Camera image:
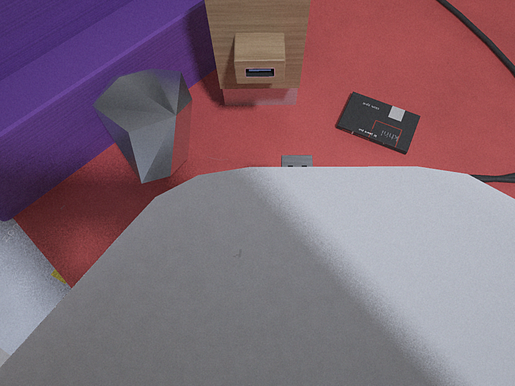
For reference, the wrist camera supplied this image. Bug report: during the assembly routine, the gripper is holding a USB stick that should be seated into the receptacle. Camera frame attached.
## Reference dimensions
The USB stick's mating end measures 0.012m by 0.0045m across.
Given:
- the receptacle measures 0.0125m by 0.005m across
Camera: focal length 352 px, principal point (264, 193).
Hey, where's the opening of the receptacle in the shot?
(259, 72)

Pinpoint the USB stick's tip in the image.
(296, 157)

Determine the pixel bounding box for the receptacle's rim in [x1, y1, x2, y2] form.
[245, 68, 274, 76]

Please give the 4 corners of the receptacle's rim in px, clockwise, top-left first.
(245, 68), (274, 68), (274, 76), (246, 76)

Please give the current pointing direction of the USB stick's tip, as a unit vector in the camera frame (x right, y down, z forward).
[0.01, -0.90, 0.44]

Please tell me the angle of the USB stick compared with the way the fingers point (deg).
44.5°

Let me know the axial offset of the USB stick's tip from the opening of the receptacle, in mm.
42.8 mm

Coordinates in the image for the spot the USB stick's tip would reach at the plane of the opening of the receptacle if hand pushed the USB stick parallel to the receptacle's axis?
(291, 72)

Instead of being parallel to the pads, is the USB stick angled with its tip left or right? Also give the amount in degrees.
Unclear from this view: somewhere between 19.0° left and 10.0° right. A closer look or another angle would help.

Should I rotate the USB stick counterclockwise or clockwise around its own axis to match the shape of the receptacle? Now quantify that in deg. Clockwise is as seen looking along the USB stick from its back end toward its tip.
Clockwise, 0.7°

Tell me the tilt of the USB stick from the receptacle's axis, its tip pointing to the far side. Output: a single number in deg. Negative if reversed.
2.5

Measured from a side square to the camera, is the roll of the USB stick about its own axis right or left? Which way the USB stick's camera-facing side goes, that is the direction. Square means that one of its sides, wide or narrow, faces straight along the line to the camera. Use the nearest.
Right

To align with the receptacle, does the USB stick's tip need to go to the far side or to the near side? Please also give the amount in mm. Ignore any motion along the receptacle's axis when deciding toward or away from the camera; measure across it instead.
Near side, 0.9 mm
